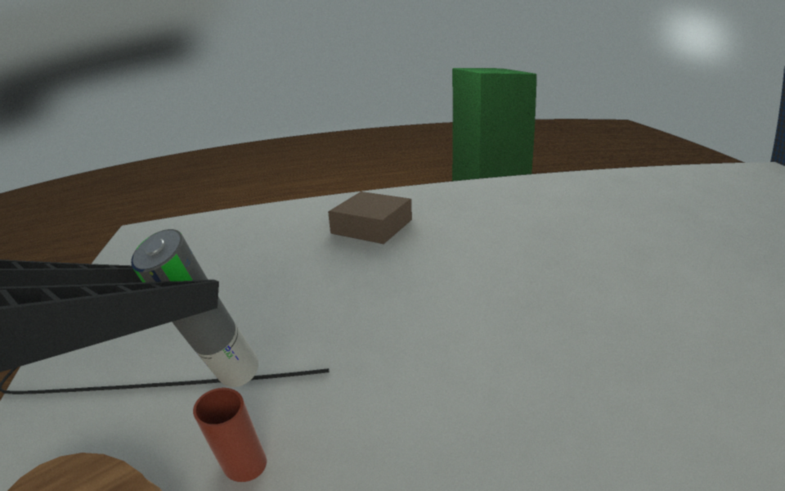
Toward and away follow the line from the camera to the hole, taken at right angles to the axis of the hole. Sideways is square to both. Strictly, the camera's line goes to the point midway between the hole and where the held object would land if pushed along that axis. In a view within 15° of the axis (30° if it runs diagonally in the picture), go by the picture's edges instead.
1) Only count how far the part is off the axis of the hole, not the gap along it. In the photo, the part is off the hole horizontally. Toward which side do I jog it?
The left side
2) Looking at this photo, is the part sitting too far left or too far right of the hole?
It's sitting too far right.
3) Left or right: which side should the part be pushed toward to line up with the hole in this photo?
left
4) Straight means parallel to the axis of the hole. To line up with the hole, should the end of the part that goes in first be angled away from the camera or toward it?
toward
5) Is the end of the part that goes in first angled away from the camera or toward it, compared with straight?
away
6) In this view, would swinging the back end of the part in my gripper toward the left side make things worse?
Yes
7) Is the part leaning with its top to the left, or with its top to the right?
Top to the left
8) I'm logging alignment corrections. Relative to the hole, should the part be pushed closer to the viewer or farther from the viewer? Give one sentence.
It should be pushed closer to the viewer.
